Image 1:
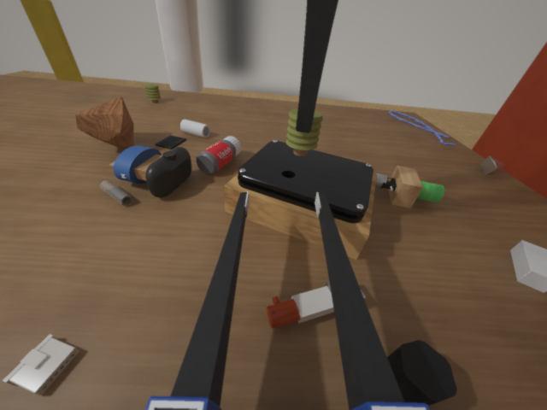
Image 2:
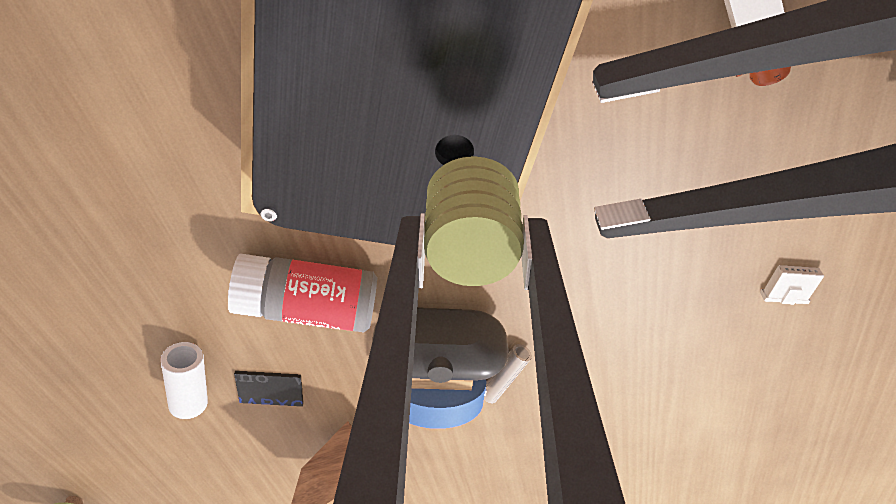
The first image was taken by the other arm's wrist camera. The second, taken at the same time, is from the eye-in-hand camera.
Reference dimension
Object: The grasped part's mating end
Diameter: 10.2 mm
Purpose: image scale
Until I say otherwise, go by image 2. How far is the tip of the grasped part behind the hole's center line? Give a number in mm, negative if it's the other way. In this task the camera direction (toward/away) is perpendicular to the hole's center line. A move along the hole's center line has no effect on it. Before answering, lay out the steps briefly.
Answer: Image 2: tip at [472, 176], hole at [454, 151]
Image 1: tip at [300, 153], hole at [288, 174]
Let g be the gap along the axis, d the offset away from image 2's camera, and s the offset to the right in image 2
s ≈ 4.6 mm
In image 2 it looks 6.4 mm out along the axis: 0.54 g + 0.84 d - 0.02 s = 6.4
In image 1 it looks 16.3 mm out along the axis: 0.86 g + 0.01 d - 0.52 s = 16.3
Solving: g = 21.8 mm, d = -6.3 mm
Answer: -6.3

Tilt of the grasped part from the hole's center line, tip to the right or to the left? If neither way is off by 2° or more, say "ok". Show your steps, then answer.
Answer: Tip at [472, 176]
20 mm back along its center line: [473, 227]
If it were straight, that would be at [475, 226]
The difference has a component of 2.1 px to the left
At about 4.31 px/mm, that's 2.1 / 4.31 = 0.5 mm
Its rear end leans asin(0.5 / 20) = 1° that way, so its tip points to the right
Answer: ok

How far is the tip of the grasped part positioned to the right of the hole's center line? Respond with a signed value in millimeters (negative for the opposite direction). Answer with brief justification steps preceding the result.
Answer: Tip at [472, 176], hole at [454, 151]
Gap along the axis ≈ 21.9 mm
Pushed straight in, it lands at [470, 131]
Its miss has a component of 16.3 px to the right
Scale that way ≈ 3.52 px/mm
Offset = 16.3 / 3.52 = 4.6 mm
Answer: 4.6
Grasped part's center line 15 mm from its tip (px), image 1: [303, 133]
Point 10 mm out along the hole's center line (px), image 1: [290, 163]
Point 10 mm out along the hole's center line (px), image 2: [454, 171]
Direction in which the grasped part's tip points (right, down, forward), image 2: [0.02, -0.68, 0.73]
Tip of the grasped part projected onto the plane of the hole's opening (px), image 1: [295, 178]

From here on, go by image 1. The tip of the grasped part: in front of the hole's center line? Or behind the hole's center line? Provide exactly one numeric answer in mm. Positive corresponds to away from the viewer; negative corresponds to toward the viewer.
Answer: -4.6

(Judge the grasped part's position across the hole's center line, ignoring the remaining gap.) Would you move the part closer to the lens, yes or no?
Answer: No

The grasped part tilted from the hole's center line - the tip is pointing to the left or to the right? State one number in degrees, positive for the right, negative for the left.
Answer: 1
